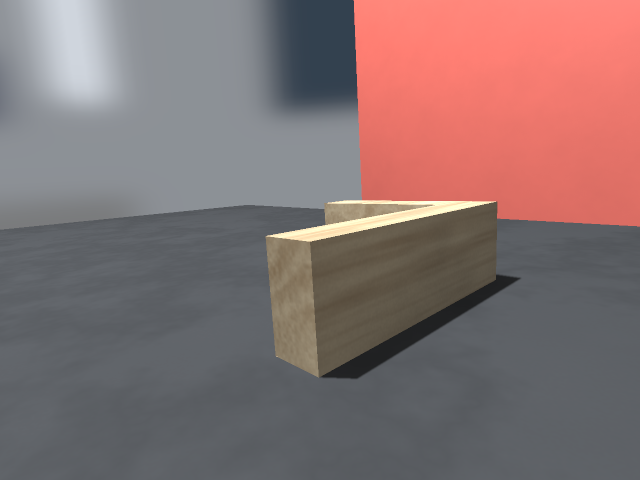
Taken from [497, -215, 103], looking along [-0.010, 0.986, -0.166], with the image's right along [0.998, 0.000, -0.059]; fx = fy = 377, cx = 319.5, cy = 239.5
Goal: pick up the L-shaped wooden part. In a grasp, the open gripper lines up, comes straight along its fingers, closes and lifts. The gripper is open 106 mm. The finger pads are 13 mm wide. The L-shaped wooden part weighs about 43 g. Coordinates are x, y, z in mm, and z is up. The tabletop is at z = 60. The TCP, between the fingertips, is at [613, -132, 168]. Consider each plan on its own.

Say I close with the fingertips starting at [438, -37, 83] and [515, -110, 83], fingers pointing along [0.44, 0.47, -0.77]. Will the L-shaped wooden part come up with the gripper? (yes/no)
no

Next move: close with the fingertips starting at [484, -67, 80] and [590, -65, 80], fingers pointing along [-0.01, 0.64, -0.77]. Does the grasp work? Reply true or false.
true

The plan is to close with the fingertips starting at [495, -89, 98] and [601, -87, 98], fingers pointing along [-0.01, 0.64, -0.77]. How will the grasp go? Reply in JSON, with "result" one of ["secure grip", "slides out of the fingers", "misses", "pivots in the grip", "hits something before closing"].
{"result": "misses"}
